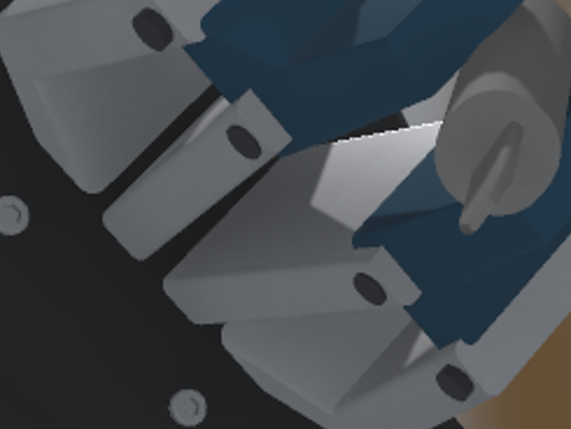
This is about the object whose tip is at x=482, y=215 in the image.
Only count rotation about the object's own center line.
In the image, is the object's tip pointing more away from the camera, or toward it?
Toward
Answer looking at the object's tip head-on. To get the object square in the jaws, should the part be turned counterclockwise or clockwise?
Clockwise
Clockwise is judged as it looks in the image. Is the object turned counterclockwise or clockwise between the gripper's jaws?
Counterclockwise
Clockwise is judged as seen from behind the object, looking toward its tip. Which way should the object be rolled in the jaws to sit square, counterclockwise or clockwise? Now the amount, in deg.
Counterclockwise, 17°
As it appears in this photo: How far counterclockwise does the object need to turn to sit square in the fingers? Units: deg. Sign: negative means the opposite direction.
-17
